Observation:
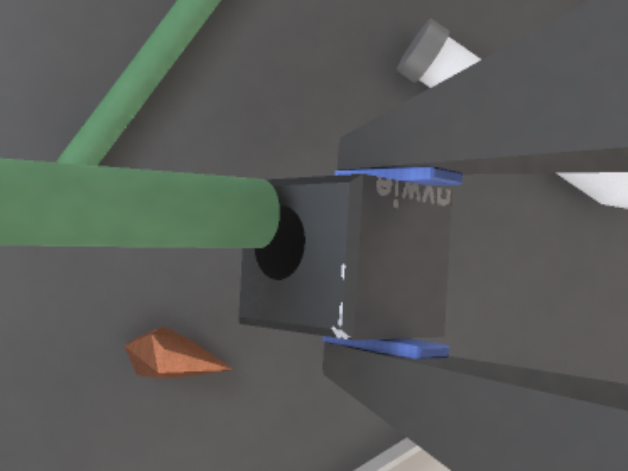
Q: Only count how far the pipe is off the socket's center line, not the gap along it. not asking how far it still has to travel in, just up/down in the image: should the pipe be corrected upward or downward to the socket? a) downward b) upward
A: a
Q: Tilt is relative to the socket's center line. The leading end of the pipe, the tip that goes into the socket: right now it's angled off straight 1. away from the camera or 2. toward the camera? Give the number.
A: 2
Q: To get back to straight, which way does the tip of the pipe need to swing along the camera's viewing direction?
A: Away from the camera
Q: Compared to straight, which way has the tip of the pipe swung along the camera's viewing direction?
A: Toward the camera
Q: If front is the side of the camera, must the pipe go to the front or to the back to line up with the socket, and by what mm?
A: To the front, 3.5 mm.
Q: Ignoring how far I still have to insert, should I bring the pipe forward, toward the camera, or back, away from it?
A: I should bring it forward.
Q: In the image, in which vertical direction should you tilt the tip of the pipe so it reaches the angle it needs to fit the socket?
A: Down
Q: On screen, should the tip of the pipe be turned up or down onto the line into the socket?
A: down
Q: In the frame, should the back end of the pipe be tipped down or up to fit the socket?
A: up
